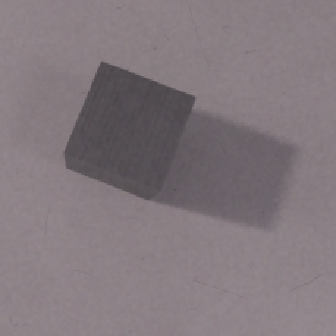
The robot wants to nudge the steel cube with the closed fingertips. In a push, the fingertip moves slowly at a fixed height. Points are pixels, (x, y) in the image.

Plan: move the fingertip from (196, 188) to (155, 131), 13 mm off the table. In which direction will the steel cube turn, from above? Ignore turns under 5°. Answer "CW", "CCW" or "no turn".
CCW
